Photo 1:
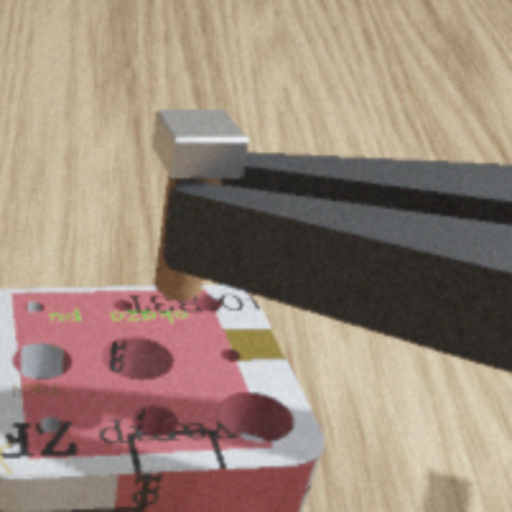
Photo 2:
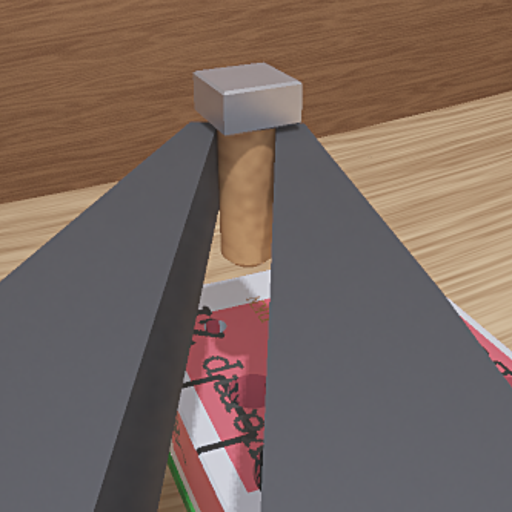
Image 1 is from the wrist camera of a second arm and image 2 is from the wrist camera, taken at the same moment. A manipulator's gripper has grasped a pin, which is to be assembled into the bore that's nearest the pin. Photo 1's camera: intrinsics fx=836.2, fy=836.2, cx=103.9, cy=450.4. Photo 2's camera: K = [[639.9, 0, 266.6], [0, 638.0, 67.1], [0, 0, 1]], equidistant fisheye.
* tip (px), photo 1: x=177, y=292
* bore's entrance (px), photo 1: x=155, y=420
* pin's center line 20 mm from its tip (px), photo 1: x=189, y=209
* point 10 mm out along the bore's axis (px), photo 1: x=159, y=389
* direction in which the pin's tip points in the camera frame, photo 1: [-0.07, 0.73, 0.68]
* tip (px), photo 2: x=248, y=257
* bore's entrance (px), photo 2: x=253, y=390
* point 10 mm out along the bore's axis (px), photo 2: x=252, y=360
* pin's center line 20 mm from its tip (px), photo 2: x=246, y=168
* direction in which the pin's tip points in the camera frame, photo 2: [0.00, 0.96, 0.27]
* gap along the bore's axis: 39 mm
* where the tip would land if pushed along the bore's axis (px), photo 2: x=250, y=393
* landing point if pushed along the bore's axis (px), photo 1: x=158, y=422
